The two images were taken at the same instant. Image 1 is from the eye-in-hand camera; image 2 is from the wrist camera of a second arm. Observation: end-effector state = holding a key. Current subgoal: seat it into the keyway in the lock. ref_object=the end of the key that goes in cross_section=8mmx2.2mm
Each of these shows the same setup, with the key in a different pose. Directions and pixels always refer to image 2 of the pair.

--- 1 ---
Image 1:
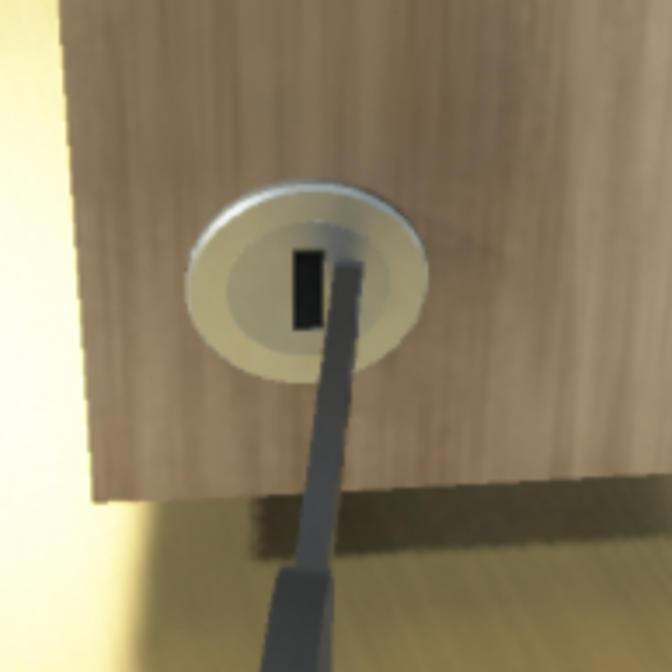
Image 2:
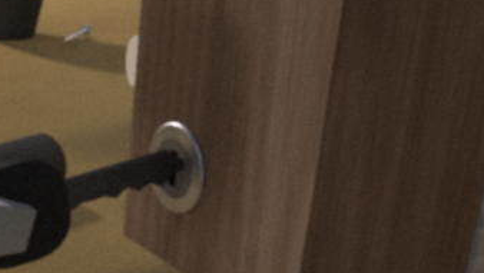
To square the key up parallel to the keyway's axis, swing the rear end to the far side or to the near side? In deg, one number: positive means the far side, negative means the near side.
-12.9
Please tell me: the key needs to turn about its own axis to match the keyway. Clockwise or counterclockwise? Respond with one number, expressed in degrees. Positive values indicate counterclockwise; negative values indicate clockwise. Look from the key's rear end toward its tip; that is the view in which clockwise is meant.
0.0
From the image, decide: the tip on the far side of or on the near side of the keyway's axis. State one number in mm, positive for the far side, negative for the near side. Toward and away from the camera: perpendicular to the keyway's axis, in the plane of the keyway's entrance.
-4.2

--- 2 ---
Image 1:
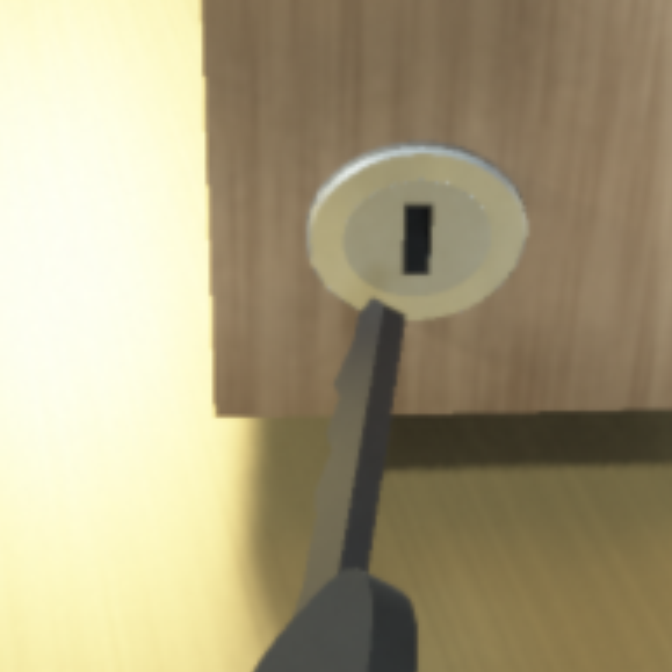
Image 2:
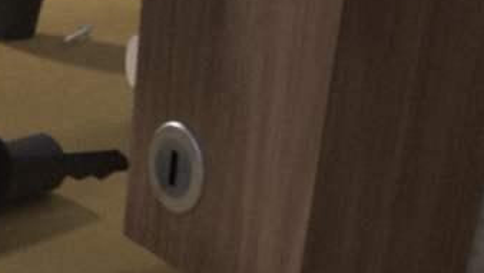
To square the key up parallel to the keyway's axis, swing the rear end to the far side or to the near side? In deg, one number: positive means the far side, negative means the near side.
-9.4
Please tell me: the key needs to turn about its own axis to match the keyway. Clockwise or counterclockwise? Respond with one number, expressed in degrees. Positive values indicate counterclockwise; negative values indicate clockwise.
28.7
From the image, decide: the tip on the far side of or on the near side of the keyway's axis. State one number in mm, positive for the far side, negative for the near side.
3.6

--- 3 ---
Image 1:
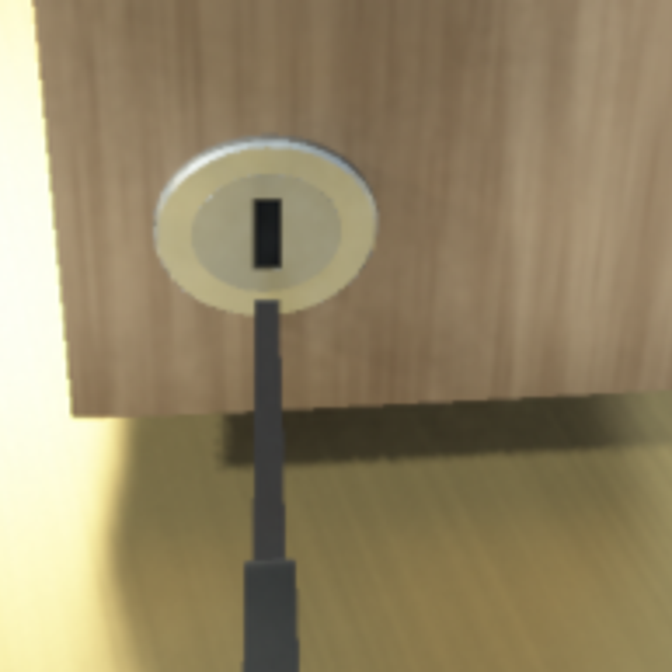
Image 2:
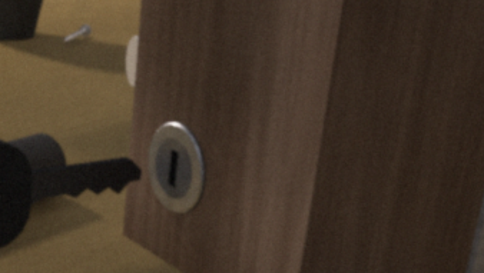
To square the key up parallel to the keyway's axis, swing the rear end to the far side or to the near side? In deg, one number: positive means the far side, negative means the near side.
0.1
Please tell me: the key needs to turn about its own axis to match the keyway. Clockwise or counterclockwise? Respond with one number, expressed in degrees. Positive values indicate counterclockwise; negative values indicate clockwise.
0.0
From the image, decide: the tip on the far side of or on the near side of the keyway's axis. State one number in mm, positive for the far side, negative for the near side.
0.1
